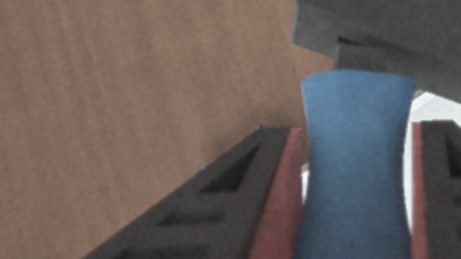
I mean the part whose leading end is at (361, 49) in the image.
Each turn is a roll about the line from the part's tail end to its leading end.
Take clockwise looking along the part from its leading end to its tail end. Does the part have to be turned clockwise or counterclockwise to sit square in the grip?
Clockwise
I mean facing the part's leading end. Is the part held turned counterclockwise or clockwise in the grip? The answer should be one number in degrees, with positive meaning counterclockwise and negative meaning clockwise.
23
